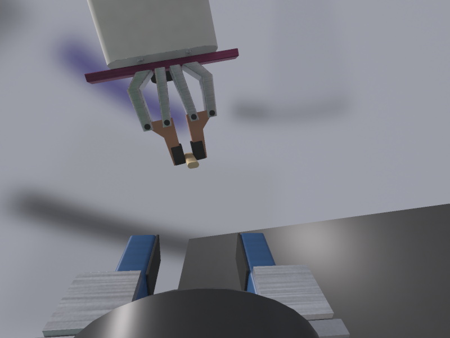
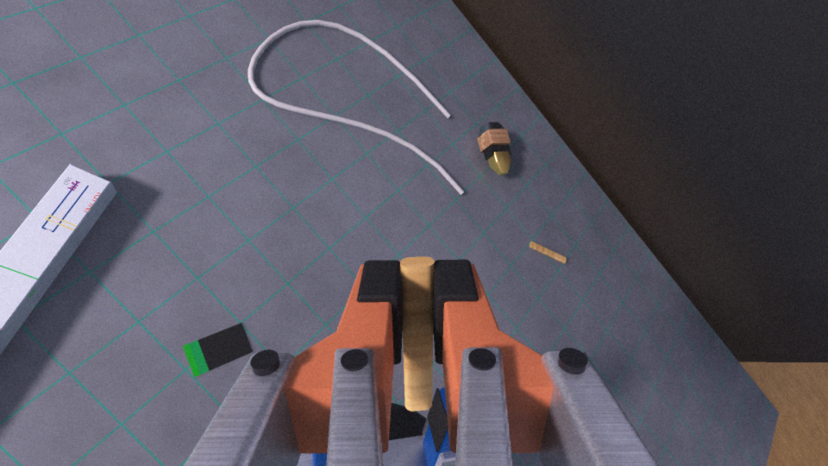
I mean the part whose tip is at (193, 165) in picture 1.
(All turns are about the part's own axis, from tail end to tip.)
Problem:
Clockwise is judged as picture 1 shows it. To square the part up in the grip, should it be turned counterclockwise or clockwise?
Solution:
counterclockwise
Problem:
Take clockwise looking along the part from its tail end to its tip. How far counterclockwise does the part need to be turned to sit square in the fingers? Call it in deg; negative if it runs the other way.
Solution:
-5
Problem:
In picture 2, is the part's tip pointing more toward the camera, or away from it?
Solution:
away
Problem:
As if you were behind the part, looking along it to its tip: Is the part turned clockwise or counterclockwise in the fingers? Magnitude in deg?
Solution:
counterclockwise, 5 degrees
